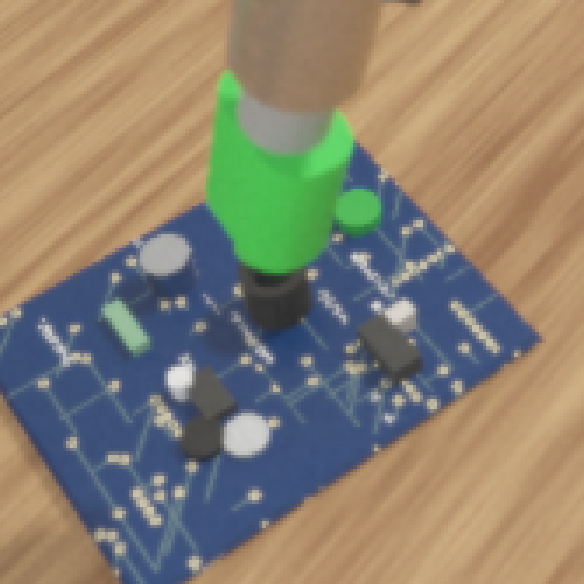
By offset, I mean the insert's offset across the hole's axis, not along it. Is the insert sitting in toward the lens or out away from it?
in

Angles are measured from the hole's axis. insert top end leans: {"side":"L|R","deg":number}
{"side":"R","deg":13}

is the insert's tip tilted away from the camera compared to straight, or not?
yes

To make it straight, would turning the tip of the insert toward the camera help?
Yes
